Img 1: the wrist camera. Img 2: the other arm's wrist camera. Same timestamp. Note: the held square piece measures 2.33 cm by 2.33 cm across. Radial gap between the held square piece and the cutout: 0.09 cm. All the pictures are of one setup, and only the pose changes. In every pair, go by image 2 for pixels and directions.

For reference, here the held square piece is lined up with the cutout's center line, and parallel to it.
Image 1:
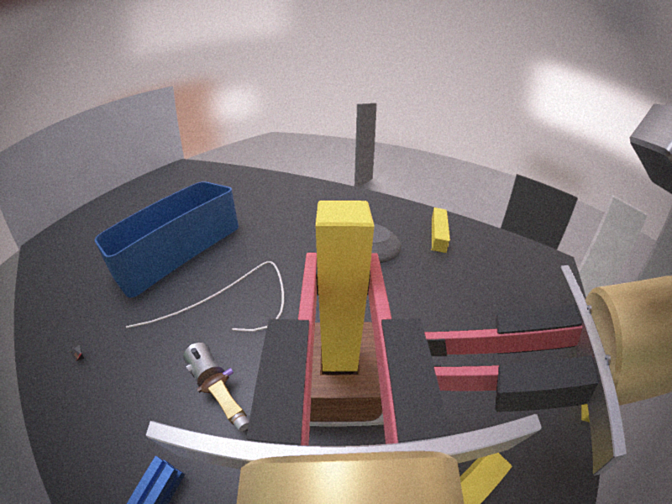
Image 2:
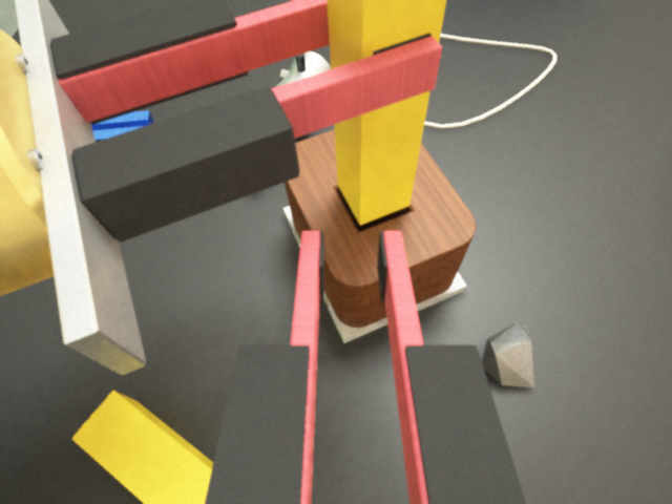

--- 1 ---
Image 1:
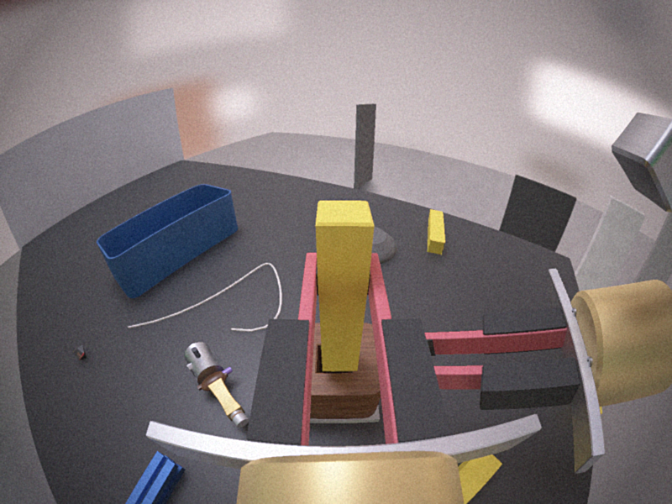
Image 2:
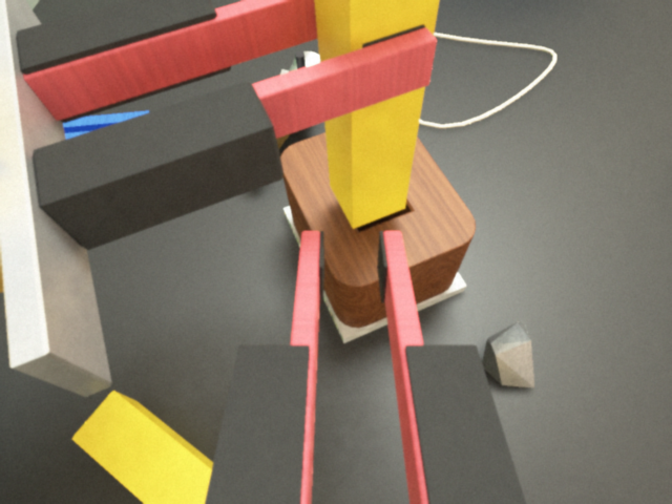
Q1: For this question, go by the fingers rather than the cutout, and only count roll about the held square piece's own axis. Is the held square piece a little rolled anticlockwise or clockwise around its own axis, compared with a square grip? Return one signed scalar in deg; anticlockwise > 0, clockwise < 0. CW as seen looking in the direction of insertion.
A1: 0
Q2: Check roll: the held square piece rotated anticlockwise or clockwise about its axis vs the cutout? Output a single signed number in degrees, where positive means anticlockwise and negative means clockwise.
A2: 0
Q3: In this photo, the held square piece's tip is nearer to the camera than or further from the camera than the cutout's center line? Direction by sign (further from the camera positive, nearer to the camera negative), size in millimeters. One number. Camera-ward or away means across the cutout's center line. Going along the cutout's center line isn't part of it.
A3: -6.0
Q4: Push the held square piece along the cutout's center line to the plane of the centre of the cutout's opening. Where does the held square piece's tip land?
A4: (366, 209)

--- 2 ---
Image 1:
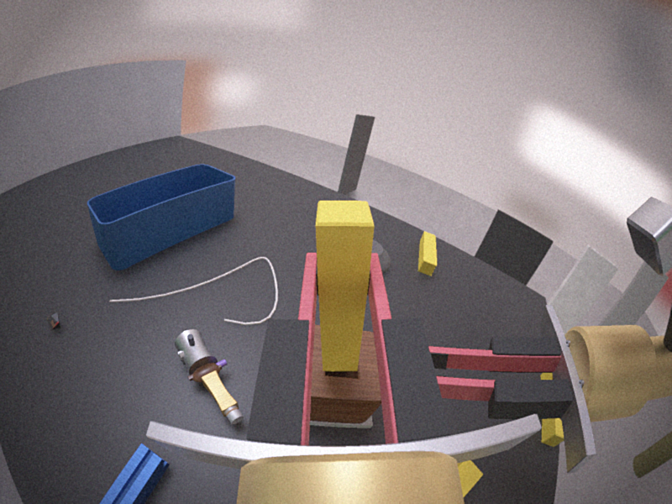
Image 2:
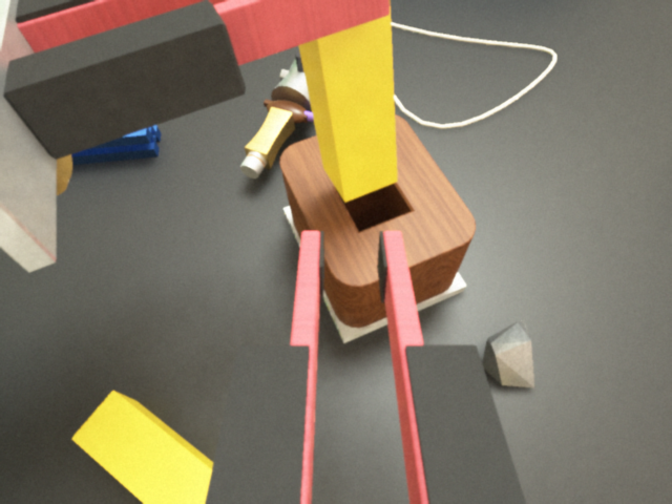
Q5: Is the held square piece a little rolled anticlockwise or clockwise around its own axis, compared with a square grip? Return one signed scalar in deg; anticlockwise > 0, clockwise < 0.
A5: 0
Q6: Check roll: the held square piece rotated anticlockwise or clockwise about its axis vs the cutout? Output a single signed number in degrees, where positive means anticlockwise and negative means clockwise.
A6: 0
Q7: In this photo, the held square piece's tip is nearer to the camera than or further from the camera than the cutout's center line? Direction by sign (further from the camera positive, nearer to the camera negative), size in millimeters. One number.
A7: 2.0
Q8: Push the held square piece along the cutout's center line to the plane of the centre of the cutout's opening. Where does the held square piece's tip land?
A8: (359, 194)

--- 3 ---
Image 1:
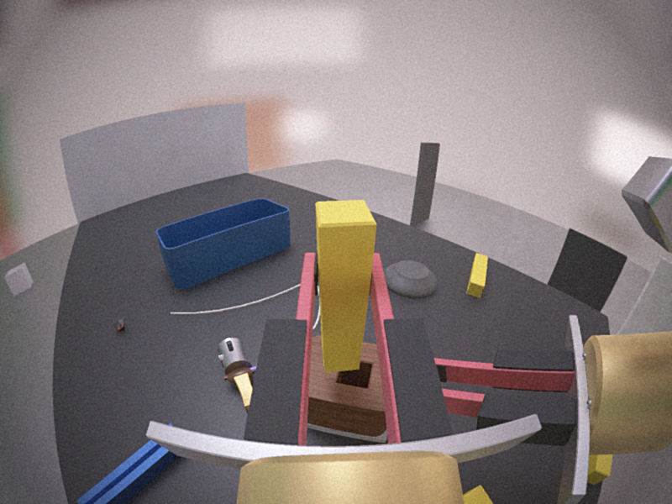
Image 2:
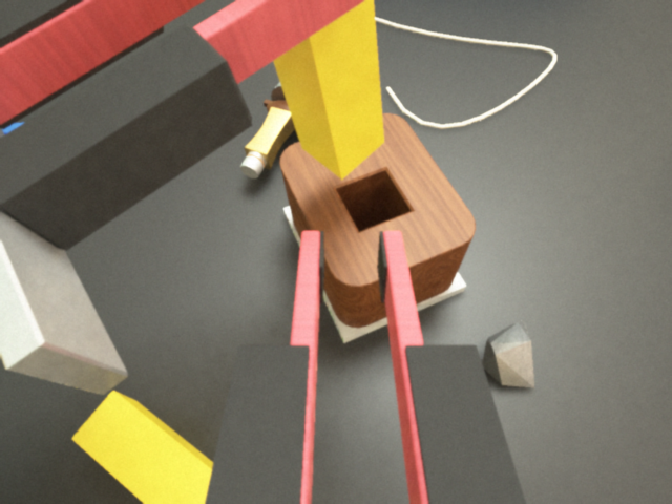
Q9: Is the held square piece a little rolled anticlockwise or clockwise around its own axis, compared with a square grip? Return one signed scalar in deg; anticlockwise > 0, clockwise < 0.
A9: 6
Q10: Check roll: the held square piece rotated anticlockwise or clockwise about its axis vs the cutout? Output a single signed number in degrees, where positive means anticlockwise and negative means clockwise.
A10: 20
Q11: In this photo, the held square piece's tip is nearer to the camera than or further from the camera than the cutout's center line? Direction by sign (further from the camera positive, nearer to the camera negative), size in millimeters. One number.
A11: 6.9
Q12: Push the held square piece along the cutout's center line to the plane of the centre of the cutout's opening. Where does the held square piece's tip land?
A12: (344, 185)

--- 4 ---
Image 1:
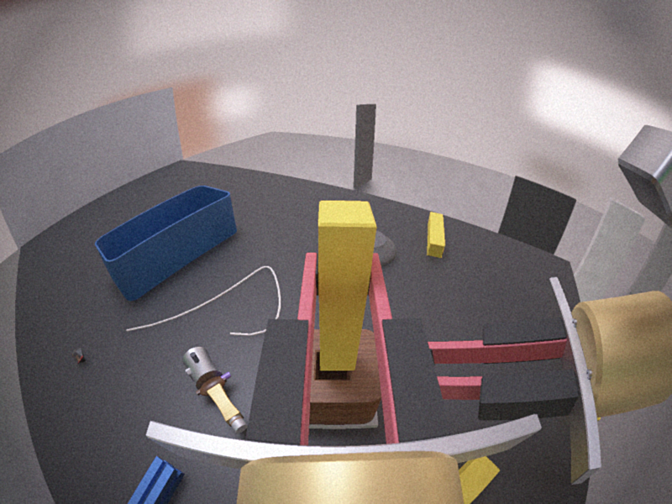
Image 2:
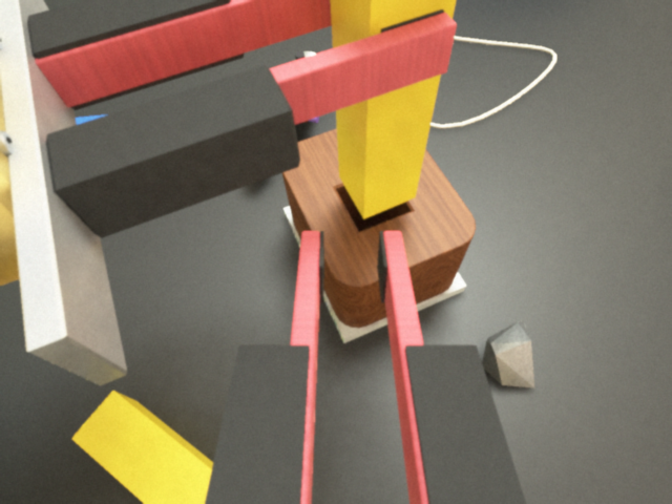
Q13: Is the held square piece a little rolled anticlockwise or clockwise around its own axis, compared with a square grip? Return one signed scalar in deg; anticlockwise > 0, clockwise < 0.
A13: 1
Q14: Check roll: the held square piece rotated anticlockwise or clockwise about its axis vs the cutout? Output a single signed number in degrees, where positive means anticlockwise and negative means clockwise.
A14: 1
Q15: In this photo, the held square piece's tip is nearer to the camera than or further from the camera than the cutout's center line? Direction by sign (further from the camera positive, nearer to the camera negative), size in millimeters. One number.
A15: -2.7
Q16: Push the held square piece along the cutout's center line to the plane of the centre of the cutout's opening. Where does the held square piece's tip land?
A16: (375, 203)

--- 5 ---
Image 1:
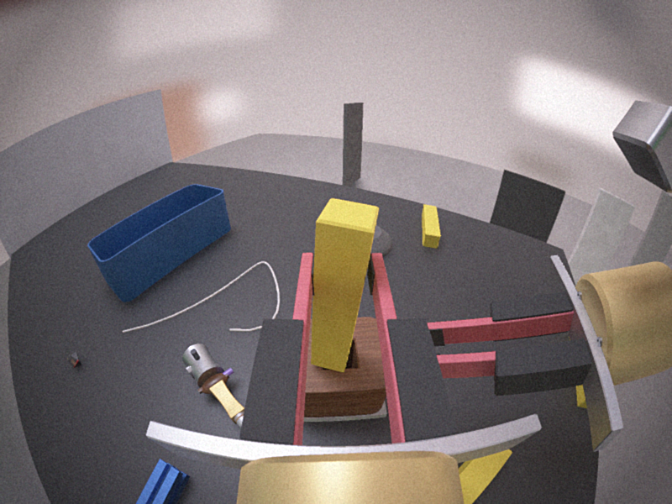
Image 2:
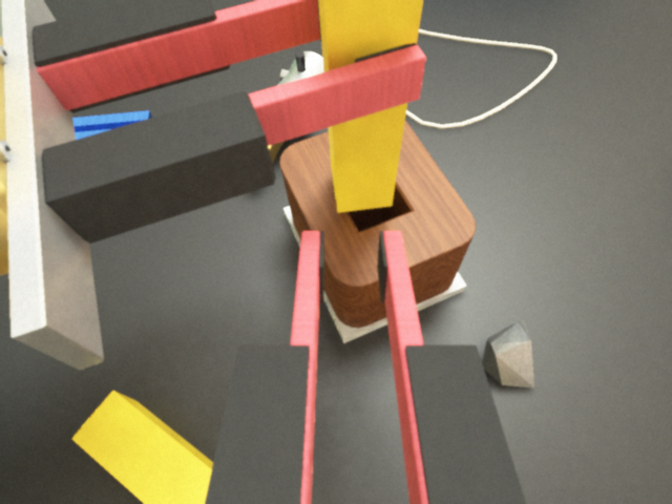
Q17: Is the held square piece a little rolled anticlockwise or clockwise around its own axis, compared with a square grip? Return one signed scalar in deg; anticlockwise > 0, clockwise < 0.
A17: -14
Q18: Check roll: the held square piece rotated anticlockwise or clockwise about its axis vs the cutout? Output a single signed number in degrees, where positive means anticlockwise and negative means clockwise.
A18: -17
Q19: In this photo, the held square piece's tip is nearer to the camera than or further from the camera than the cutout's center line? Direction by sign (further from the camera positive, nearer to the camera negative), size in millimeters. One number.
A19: 3.8
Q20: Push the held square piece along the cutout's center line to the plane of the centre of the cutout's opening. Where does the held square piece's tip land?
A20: (360, 191)
